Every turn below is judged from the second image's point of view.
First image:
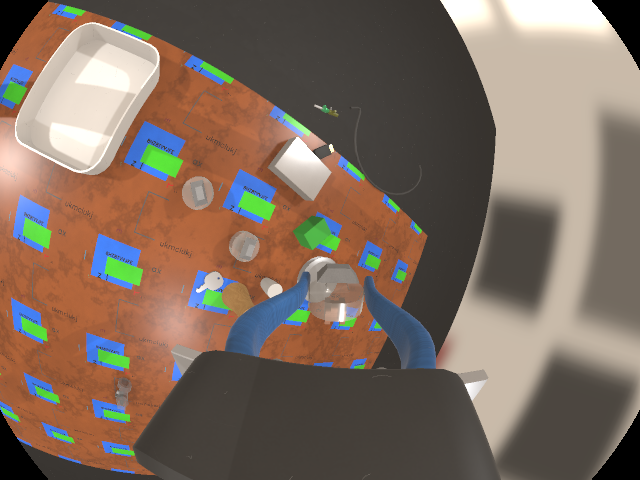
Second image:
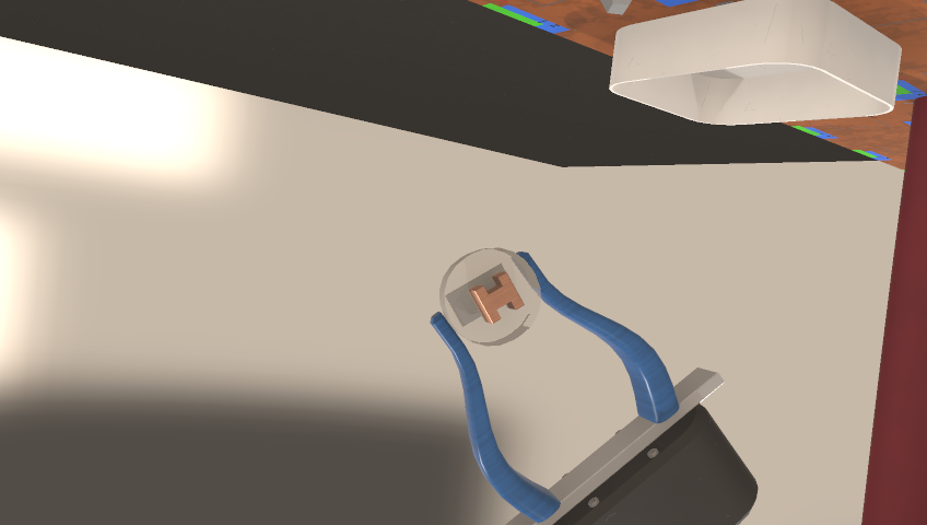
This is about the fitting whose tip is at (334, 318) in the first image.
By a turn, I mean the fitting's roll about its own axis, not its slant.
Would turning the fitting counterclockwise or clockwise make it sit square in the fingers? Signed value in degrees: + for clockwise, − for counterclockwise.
-7

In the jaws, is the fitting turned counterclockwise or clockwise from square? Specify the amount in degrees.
7° clockwise
